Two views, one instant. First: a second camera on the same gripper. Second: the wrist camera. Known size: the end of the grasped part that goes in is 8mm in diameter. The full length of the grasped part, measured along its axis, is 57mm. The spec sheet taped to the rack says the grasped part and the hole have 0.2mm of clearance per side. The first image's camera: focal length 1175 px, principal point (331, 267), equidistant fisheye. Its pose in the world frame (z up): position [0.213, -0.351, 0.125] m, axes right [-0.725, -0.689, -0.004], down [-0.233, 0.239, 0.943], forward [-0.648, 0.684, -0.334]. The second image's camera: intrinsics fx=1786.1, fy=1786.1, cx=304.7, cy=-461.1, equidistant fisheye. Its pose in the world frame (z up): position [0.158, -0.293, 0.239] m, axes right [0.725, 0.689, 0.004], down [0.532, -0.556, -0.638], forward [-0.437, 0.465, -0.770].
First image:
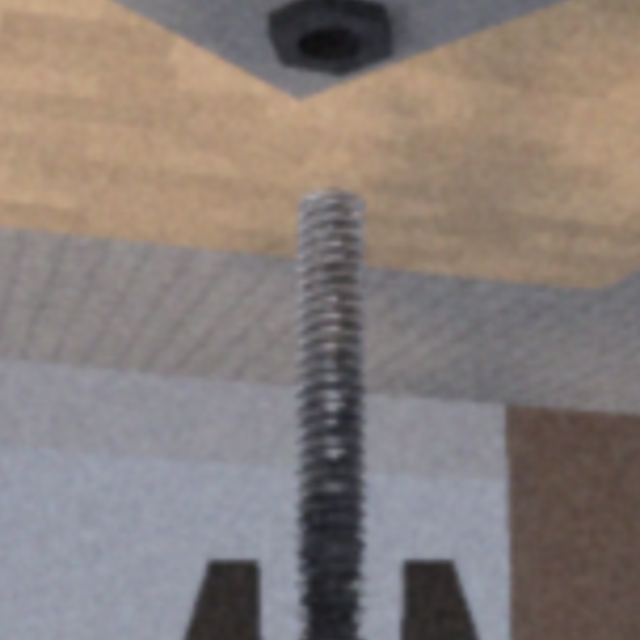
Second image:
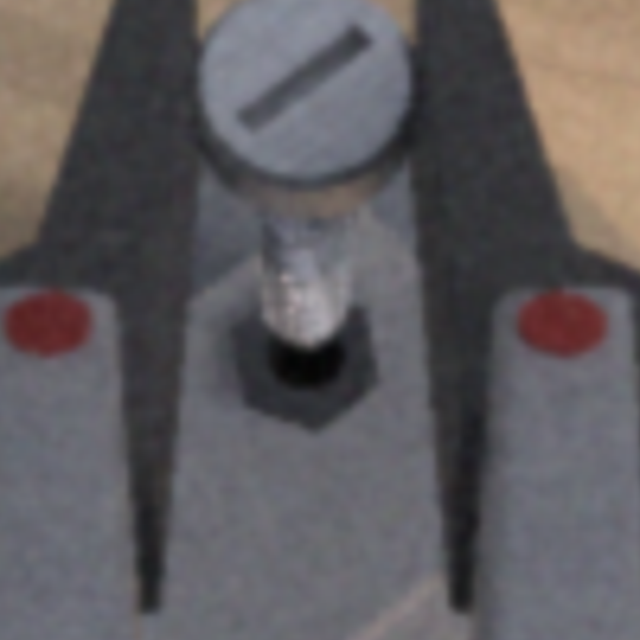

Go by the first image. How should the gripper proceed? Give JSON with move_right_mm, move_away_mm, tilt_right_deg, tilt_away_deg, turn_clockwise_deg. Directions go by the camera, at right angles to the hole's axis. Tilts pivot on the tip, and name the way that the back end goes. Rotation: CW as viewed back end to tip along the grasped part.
{"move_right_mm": -0.1, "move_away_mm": 0.0, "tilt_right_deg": 0, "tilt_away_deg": 0, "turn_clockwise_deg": 0}
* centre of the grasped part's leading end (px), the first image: (331, 201)
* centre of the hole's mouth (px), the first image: (331, 44)
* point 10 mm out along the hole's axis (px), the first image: (330, 118)
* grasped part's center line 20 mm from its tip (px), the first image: (331, 372)
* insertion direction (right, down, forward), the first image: [0.00, -0.94, 0.33]
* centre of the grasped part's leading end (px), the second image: (305, 304)
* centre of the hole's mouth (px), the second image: (305, 354)
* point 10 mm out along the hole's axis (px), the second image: (305, 331)
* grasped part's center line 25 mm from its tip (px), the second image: (305, 224)
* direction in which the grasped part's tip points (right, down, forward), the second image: [0.00, 0.64, 0.77]
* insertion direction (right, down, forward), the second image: [0.00, 0.64, 0.77]
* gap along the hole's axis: 0.0205 m
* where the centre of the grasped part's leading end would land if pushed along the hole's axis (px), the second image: (304, 354)
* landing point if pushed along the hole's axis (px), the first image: (332, 44)
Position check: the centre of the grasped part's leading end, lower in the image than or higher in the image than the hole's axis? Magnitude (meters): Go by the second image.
0.0000 m
